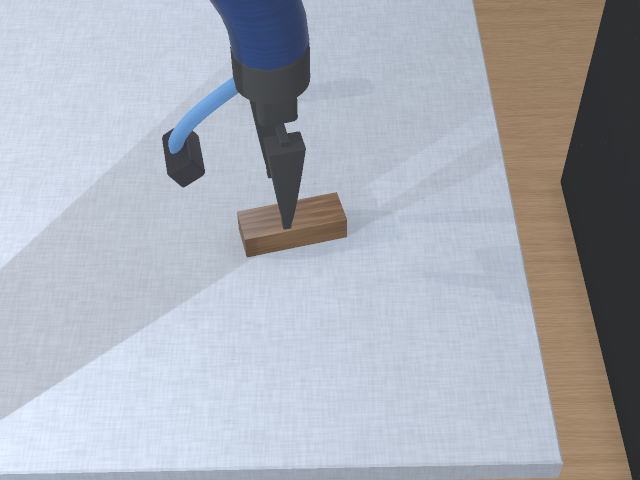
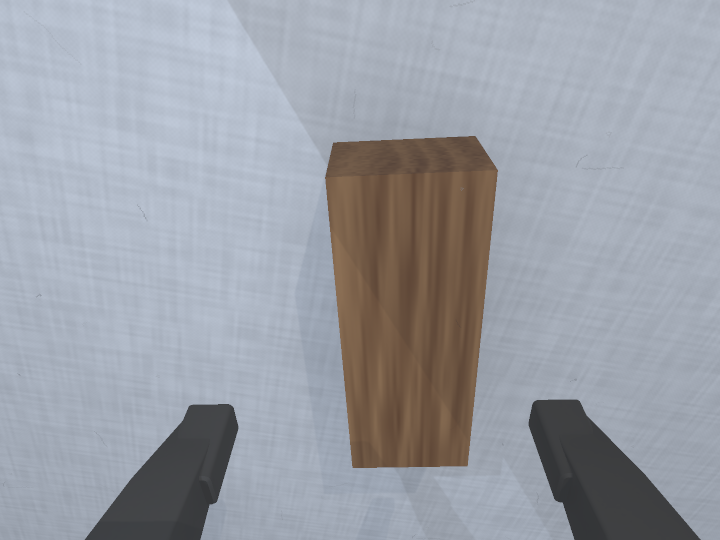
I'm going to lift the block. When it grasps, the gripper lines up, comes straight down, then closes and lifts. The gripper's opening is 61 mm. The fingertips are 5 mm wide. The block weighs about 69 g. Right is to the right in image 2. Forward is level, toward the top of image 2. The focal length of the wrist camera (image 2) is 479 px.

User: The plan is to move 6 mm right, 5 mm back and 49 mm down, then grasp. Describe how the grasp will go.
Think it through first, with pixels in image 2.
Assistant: Open fingertips: (295, 303) and (499, 298)
Their height above the table: 15 mm
Way in: clear.
The fingers overlap it by 12 mm from their tips.
Width at the pads: 39 mm
Once gripped, the pads press on it head-on.
Weight: about 69 g
Center of mass: (407, 320), 9 mm horizontally from the middle of where it's gripped
The pads can hold that.
Answer: It's held firmly, and lifts cleanly.
